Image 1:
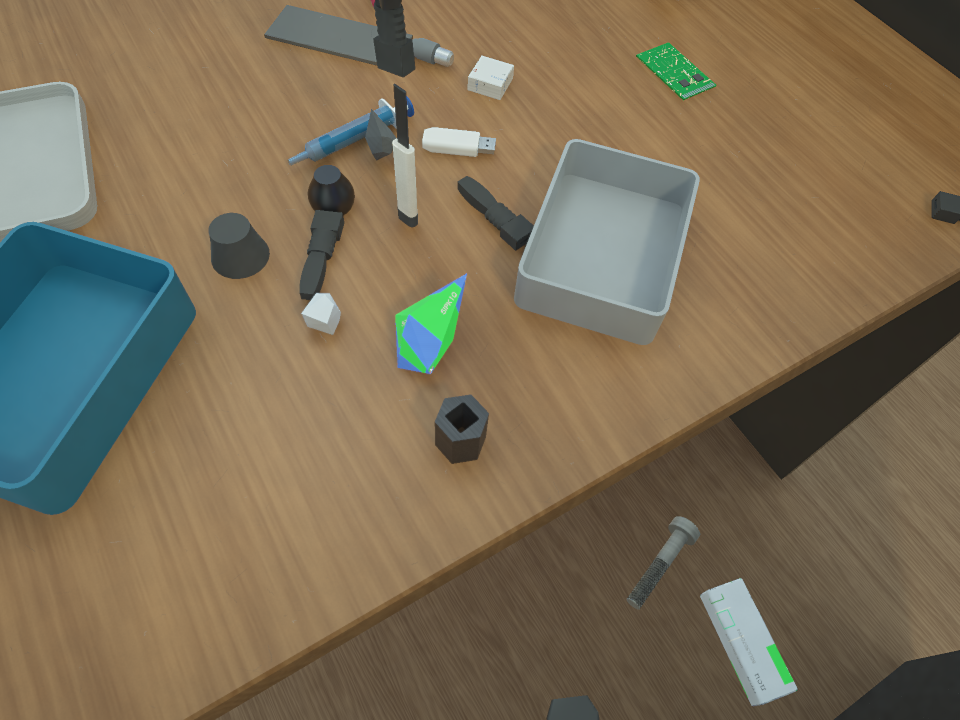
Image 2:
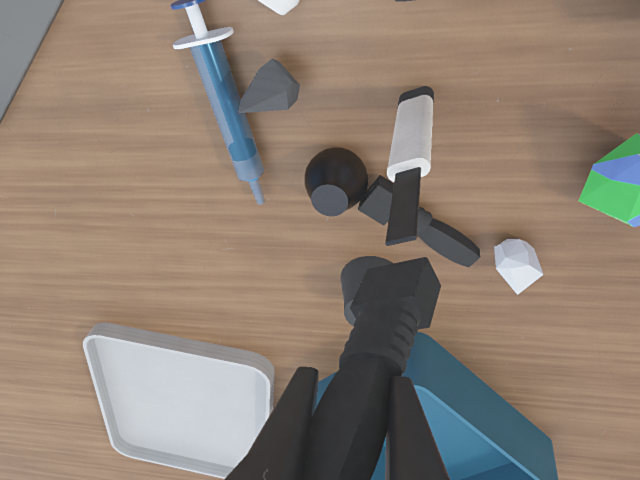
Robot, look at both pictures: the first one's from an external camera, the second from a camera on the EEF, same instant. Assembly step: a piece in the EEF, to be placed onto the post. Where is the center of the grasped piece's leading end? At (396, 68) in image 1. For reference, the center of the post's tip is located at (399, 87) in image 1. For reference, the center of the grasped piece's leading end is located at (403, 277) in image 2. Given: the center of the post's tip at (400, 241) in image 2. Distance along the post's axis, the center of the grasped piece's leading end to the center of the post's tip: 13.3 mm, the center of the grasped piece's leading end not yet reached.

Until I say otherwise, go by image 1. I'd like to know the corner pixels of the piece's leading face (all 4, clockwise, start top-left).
(376, 68), (389, 59), (416, 69), (403, 78)
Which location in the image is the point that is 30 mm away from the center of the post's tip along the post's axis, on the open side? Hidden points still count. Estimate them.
(396, 37)
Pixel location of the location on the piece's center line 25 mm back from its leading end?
(390, 20)
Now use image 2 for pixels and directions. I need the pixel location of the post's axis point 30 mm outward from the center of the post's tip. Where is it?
(392, 316)
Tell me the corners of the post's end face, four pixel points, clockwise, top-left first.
(386, 243), (414, 237), (415, 239), (387, 245)
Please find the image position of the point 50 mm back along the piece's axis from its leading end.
(345, 435)
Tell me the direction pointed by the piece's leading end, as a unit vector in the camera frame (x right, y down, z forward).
[0.34, -0.57, 0.74]
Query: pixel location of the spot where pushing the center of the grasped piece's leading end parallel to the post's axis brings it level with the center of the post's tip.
(406, 247)
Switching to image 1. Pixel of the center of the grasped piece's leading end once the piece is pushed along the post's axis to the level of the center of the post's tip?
(397, 90)
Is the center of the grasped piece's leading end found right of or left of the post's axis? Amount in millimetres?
Left, 1.0 mm
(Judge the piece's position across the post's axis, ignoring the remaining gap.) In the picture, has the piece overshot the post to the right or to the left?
It has overshot to the left.
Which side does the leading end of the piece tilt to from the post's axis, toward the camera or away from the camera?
Toward
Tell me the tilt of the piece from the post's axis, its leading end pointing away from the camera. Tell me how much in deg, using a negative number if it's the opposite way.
-9
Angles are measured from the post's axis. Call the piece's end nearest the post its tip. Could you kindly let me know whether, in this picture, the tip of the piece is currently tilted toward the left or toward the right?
The tip is tilted toward the right.
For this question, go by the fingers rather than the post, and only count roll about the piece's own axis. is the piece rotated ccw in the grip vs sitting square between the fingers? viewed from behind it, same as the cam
yes
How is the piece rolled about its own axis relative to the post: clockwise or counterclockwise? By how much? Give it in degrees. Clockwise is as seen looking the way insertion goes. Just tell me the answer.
Counterclockwise, 6 deg
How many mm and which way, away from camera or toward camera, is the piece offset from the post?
2.2 mm toward the camera.
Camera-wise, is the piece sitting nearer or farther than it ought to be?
nearer
